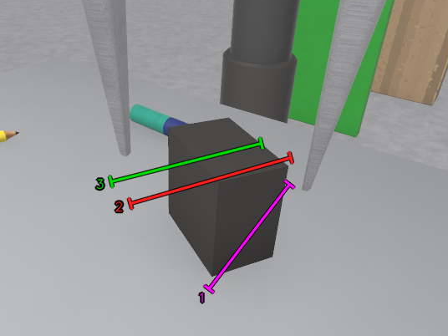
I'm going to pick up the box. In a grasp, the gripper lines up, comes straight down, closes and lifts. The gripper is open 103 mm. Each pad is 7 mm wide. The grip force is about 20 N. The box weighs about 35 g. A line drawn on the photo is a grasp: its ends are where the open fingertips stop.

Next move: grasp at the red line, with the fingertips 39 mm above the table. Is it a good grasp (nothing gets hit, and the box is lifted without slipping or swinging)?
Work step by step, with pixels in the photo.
Open fingertips: [130, 203] and [290, 157]
Way in: clear.
The fingers overlap it by 20 mm from their tips.
Width at the pads: 38 mm
Once gripped, the pads press on it about 5° from head-on.
Weight: about 35 g
Center of mass: [220, 192], 1 mm horizontally from the middle of where it's gripped
The pads can hold that.
Answer: Yes
